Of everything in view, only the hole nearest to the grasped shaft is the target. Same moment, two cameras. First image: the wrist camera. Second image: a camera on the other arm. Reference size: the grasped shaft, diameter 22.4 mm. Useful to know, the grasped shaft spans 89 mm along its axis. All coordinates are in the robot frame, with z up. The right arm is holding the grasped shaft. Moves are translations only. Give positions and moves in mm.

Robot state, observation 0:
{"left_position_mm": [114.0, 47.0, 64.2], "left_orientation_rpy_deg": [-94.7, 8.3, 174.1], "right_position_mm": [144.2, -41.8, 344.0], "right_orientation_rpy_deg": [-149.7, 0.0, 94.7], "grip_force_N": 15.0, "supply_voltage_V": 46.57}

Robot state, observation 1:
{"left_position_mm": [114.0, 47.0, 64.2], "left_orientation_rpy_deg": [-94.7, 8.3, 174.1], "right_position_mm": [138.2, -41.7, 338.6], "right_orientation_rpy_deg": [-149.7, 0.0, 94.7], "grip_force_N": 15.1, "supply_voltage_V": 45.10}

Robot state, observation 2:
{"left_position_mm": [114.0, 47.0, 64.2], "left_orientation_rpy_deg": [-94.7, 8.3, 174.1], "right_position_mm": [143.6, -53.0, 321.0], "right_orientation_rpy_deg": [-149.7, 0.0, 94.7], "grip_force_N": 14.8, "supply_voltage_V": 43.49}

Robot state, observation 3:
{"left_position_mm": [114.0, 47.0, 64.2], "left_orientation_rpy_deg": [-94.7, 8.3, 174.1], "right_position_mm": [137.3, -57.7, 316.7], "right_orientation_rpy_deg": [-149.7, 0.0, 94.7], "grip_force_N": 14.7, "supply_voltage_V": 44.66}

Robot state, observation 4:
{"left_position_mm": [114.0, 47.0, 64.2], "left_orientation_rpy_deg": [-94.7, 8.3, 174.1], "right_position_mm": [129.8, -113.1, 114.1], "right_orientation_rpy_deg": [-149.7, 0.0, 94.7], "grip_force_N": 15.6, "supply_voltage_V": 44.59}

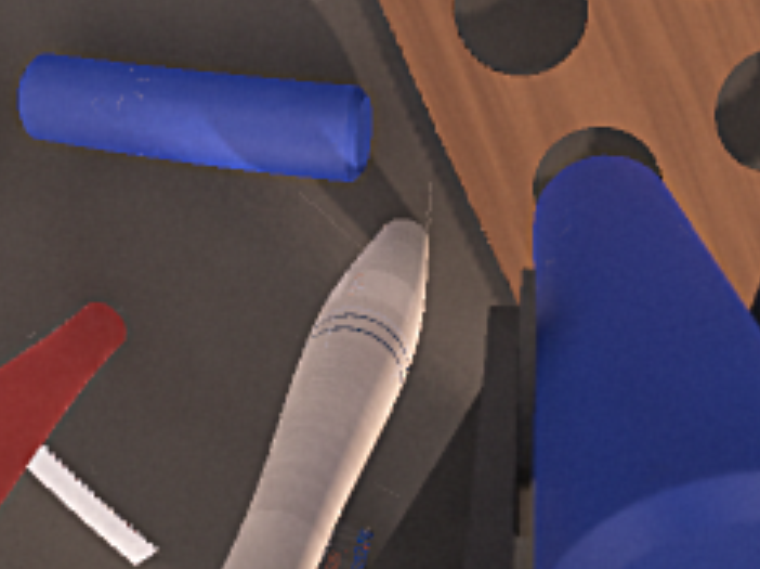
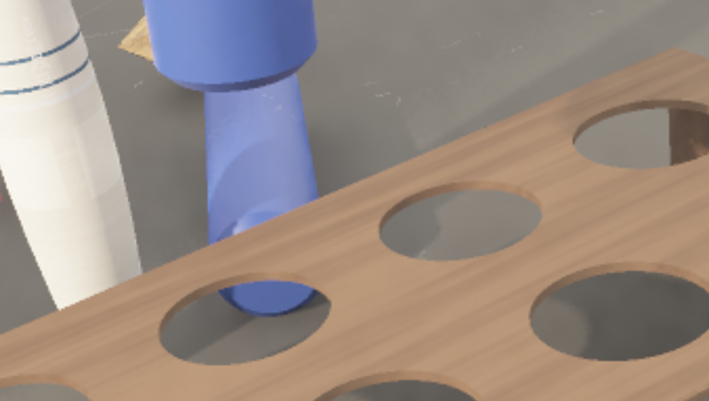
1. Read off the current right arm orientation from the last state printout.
[-149.7, 0.0, 94.7]
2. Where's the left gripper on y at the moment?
47.0
